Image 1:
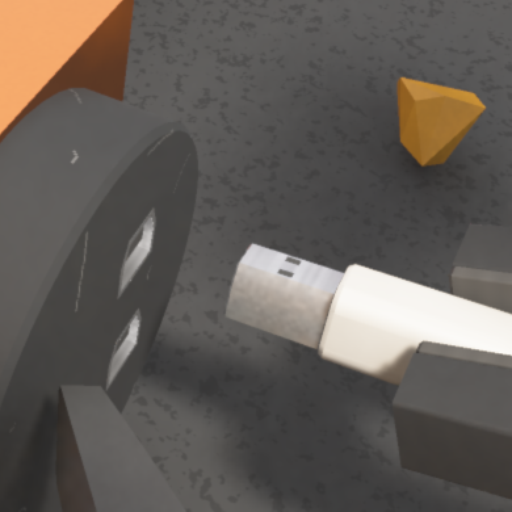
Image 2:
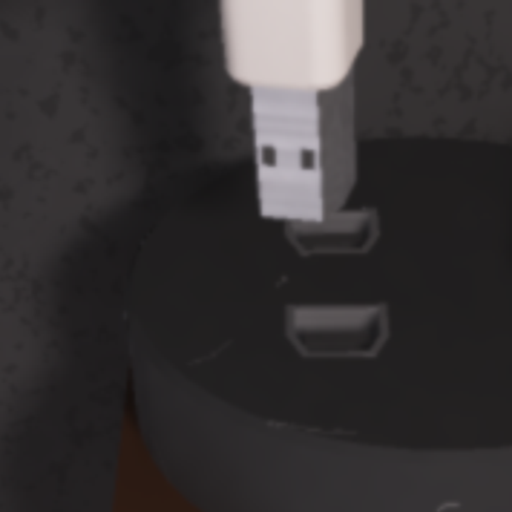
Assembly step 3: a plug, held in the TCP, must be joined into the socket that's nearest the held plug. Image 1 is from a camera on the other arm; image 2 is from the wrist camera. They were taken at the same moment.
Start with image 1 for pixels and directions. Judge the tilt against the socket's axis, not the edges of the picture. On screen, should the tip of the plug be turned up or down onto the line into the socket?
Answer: up

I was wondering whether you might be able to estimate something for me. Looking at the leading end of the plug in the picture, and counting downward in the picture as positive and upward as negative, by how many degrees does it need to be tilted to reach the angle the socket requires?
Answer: -4°

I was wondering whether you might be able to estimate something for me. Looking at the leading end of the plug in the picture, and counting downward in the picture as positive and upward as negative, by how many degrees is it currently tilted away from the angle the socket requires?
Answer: +4°

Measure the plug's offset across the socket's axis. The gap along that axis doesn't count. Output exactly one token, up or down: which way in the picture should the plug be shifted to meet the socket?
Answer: down

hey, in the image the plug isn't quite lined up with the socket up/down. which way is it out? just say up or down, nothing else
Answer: up

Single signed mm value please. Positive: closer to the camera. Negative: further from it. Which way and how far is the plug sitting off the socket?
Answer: -2.9

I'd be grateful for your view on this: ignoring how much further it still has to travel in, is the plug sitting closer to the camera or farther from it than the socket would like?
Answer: farther

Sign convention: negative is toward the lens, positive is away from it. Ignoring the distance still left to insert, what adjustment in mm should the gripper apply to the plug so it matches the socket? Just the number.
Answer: -2.9
